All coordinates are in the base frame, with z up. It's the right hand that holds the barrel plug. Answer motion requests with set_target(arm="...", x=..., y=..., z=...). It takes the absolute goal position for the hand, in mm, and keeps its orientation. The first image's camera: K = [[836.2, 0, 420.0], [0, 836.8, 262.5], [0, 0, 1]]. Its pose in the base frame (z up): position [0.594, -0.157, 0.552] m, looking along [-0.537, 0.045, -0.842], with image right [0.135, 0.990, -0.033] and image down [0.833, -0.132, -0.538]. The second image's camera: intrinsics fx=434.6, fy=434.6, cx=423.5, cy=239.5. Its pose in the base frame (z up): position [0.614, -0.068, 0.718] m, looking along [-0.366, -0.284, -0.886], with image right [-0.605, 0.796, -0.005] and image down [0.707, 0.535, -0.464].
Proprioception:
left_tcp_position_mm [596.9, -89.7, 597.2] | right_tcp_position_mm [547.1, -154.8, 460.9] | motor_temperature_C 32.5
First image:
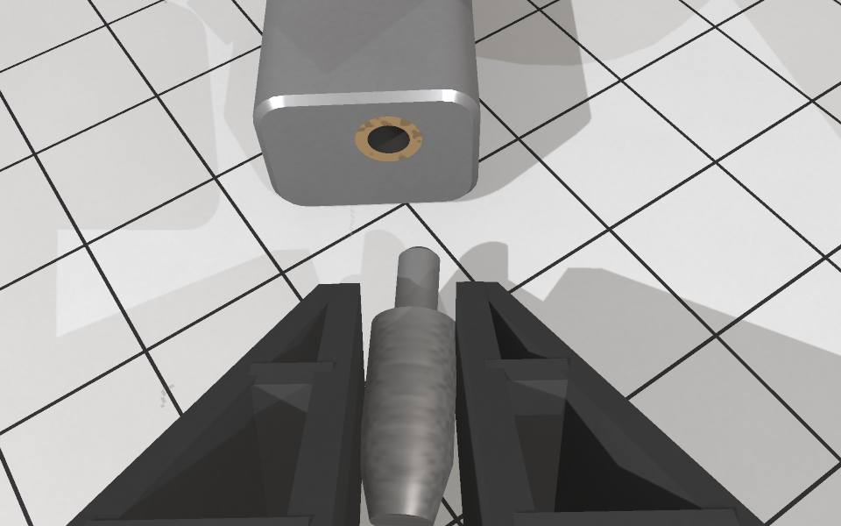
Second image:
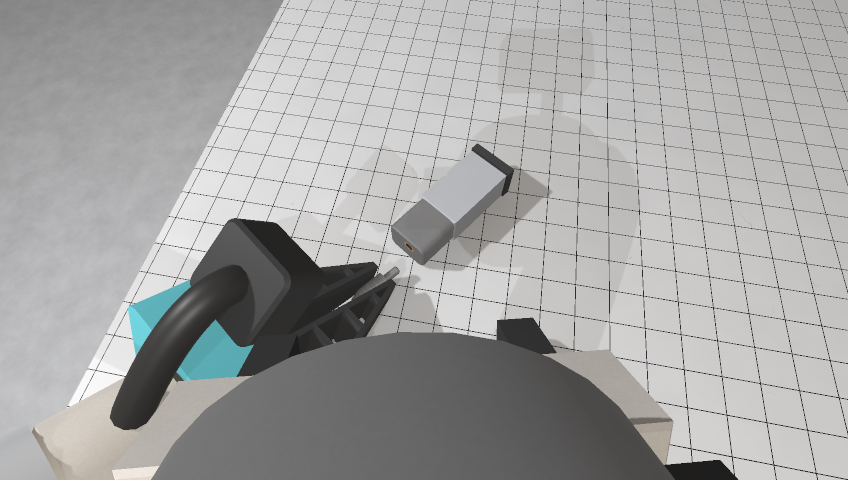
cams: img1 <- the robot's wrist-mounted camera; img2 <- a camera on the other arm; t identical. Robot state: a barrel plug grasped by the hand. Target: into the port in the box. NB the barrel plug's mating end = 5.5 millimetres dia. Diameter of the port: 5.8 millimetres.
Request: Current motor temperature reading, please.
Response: 32.5 C
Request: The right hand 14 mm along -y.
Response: set_target(arm="right", x=547.1, y=-168.8, z=460.9)
